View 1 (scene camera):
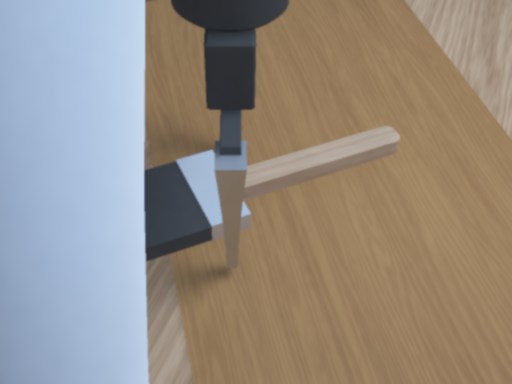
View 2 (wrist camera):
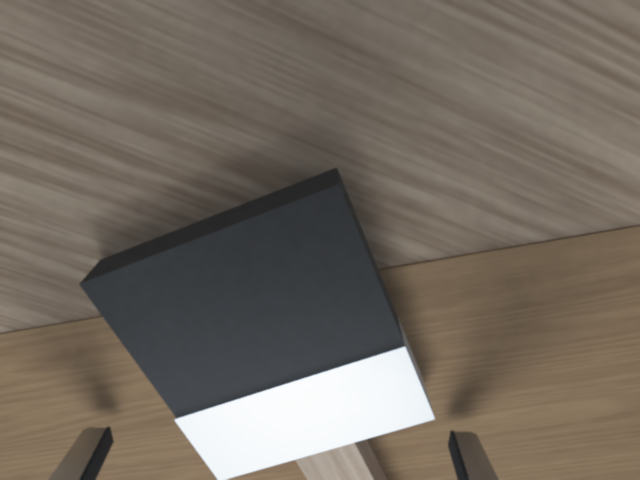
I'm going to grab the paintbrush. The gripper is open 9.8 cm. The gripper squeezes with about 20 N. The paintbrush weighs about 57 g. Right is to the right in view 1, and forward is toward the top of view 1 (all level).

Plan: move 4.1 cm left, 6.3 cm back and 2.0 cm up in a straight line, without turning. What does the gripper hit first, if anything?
The paintbrush
